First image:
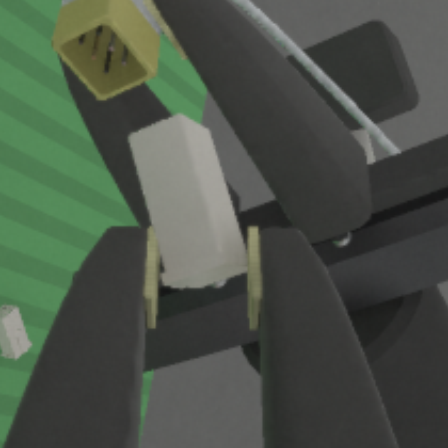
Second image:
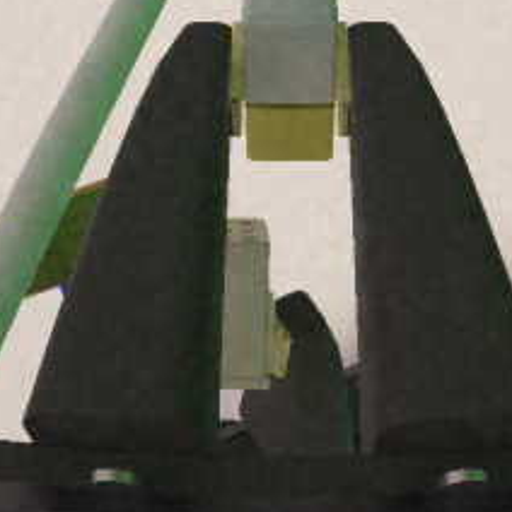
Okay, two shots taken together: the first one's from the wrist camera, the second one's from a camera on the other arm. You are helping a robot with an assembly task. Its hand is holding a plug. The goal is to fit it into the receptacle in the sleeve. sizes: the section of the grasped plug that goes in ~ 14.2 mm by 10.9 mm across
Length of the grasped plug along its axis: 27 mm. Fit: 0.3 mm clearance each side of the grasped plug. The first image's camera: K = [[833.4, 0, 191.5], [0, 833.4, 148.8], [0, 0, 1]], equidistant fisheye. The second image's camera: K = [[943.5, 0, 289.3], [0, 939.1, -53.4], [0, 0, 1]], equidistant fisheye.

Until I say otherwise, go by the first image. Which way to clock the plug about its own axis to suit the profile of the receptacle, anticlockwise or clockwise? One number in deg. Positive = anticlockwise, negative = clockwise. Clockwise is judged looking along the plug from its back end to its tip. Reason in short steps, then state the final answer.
Across its tip, its midline runs from [142, 143] to [196, 121]
Matched to the receptacle, that would run from [144, 143] to [195, 120]
So it's rolled about 5° clockwise
Answer: 5
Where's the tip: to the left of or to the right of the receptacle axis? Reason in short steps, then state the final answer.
Tip at [169, 132], receptacle at [103, 60]
Gap along the axis ≈ 15.1 mm
Pushed straight in, it lands at [173, 78]
Its miss has a component of 70.9 px to the right
Scale that way ≈ 5.21 px/mm
Offset = 70.9 / 5.21 = 13.6 mm
Answer: Right
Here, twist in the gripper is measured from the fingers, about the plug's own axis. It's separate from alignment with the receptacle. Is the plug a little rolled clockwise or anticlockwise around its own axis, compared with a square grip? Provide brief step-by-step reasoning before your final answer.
Across its tip, its midline runs from [142, 143] to [196, 121]
Square in the fingers, that would run from [139, 140] to [198, 124]
So it's rolled about 22° anticlockwise
Answer: Anticlockwise
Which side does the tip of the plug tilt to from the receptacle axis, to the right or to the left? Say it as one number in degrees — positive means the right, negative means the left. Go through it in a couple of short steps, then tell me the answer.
Tip at [169, 132]
20 mm back along its center line: [199, 237]
If it were straight, that would be at [163, 217]
The difference has a component of 42.1 px to the right
At about 5.93 px/mm, that's 42.1 / 5.93 = 7.1 mm
Its back end leans asin(7.1 / 20) = 21° that way, so its tip points to the left
Answer: -21
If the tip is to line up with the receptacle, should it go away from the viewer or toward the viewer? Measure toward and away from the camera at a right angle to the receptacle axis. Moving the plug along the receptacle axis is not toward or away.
Toward
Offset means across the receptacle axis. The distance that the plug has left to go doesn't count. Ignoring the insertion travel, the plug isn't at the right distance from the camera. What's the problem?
It's too far from the camera.
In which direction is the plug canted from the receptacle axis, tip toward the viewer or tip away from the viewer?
Toward
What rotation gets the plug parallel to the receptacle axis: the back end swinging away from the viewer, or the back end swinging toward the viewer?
Toward
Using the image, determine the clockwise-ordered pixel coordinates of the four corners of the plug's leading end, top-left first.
[125, 135], [180, 112], [210, 129], [159, 150]
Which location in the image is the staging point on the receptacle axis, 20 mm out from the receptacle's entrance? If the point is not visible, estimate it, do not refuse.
[91, 133]
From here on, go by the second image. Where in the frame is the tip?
[235, 229]
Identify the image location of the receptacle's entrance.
[289, 125]
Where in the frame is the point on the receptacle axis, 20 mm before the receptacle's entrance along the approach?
[289, 204]
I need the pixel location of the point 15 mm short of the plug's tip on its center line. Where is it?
[234, 309]
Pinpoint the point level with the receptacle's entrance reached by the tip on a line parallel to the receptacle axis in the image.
[232, 169]
